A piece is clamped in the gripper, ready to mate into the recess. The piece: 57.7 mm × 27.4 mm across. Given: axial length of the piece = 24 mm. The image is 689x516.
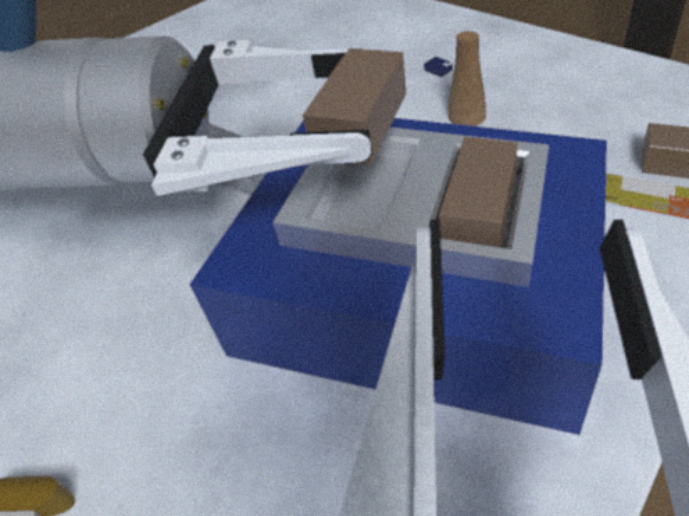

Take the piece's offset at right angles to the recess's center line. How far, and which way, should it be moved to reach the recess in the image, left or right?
1.7 mm left
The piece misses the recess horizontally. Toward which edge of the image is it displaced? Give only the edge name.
right
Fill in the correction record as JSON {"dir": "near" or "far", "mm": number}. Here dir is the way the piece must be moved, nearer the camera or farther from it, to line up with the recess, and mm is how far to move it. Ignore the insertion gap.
{"dir": "near", "mm": 2.8}
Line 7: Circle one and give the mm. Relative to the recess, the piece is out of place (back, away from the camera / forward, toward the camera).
Back, away from the camera, 2.8 mm
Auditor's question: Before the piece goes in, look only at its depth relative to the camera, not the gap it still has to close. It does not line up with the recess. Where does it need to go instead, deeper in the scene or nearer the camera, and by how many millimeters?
Nearer the camera, 2.8 mm
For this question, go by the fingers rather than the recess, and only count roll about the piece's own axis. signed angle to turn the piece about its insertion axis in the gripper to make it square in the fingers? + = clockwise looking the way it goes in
-15°
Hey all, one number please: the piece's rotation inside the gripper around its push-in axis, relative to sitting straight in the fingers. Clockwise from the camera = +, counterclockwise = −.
15°
